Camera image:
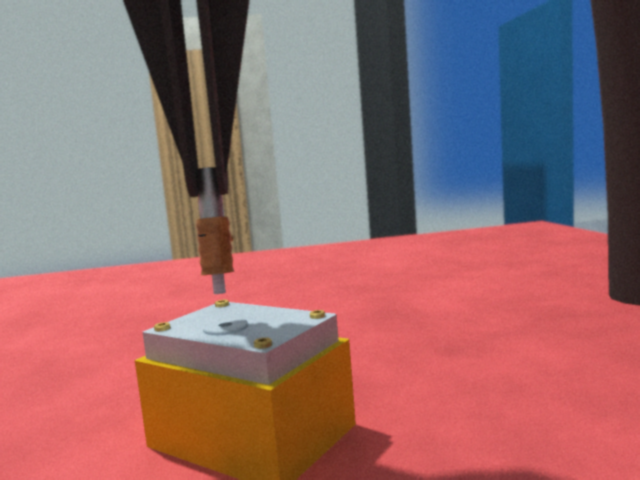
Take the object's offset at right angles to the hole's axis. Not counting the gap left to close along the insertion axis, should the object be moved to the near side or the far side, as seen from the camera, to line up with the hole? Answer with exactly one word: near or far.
near
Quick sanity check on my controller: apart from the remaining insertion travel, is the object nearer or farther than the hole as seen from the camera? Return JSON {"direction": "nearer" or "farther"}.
{"direction": "farther"}
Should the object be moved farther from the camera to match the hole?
No
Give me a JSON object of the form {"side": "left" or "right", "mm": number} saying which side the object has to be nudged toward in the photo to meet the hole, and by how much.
{"side": "right", "mm": 0.9}
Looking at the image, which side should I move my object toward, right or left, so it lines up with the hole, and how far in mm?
Right, 0.9 mm
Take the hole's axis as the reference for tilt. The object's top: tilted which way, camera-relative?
Away from the camera.
